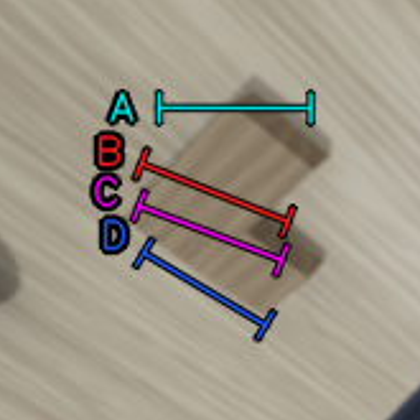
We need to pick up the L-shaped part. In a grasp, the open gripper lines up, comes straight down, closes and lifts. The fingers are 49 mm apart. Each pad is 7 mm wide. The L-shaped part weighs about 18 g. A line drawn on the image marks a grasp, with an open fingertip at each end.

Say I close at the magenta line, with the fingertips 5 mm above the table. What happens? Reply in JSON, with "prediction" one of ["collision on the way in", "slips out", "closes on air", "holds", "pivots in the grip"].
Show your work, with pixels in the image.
Open fingertips: [139, 205] and [281, 260]
Way in: a finger hits the L-shaped part at [272, 275].
Answer: {"prediction": "collision on the way in"}
